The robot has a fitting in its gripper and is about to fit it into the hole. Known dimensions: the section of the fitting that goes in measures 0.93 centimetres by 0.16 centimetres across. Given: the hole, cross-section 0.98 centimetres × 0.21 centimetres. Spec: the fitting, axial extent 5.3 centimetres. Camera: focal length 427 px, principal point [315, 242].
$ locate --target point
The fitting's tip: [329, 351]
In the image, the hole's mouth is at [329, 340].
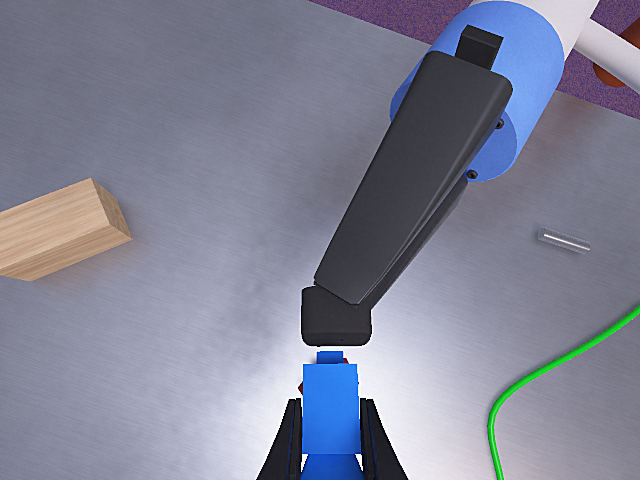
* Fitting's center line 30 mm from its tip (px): [331, 447]
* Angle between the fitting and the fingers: 40 deg
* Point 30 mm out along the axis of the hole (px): [331, 434]
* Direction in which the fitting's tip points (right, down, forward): [0.00, -0.89, 0.45]
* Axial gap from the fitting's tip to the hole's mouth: 4 mm
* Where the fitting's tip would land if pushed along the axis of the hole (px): [329, 340]
